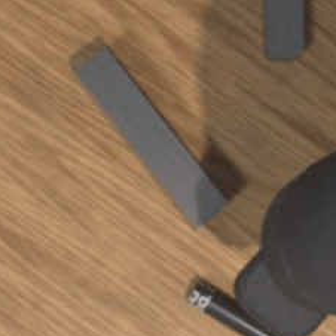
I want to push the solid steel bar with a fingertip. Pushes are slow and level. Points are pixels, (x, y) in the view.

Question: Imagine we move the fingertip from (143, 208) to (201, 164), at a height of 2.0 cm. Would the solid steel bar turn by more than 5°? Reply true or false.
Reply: true
